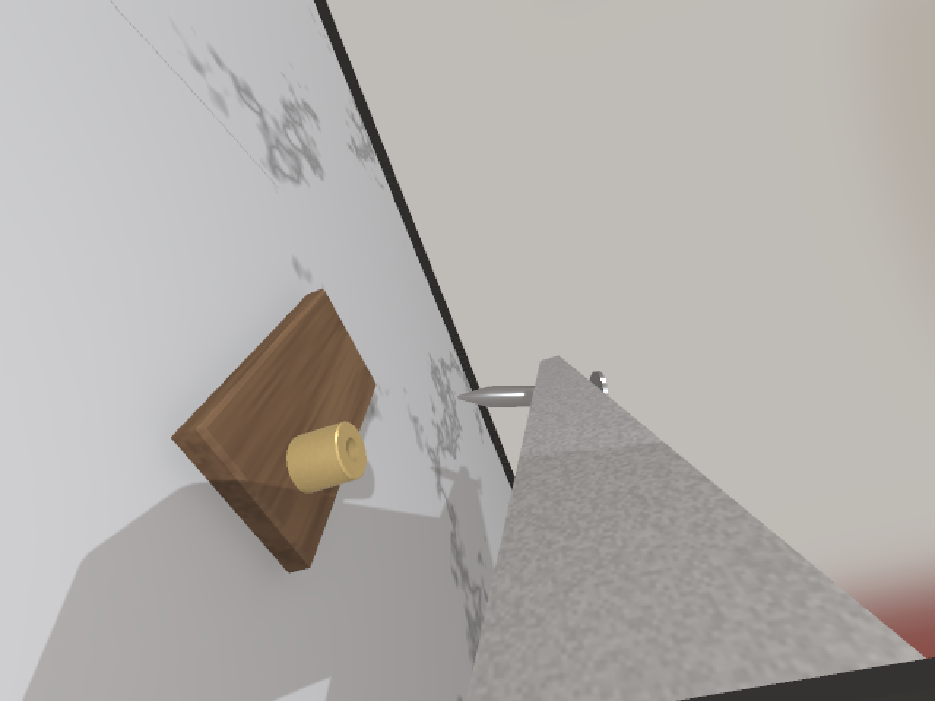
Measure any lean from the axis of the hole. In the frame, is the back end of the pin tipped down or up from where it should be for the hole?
down
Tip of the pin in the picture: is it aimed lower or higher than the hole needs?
higher
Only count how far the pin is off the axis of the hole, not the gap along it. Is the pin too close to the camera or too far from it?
Too far
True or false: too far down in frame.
False
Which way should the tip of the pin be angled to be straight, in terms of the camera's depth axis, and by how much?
Away from the camera, 13.2°
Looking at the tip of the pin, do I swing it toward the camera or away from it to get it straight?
Away
